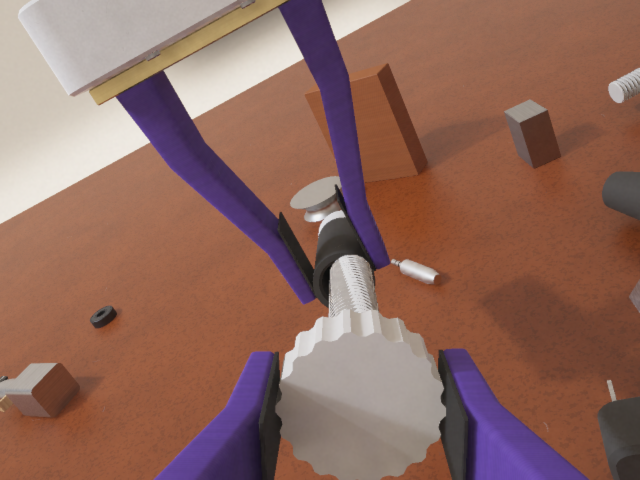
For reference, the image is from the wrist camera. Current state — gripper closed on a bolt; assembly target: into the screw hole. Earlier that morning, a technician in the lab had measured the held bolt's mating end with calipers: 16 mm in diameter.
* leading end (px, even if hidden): [350, 274]
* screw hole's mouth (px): [344, 282]
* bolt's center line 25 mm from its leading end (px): [352, 298]
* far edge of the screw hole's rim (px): [344, 303]
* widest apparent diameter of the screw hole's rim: 44 px
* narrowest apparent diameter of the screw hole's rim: 42 px
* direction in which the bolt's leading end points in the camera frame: [0.02, -0.27, 0.96]
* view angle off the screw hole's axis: 19°
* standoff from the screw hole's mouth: 2.7 mm
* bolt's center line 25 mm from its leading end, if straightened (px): [352, 297]
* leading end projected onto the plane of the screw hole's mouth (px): [350, 272]

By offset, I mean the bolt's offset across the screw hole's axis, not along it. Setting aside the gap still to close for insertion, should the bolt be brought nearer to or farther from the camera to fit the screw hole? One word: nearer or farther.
farther

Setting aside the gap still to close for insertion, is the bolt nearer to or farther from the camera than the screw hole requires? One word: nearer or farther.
nearer

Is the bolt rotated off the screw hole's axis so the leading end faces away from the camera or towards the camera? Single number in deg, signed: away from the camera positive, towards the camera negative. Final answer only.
0
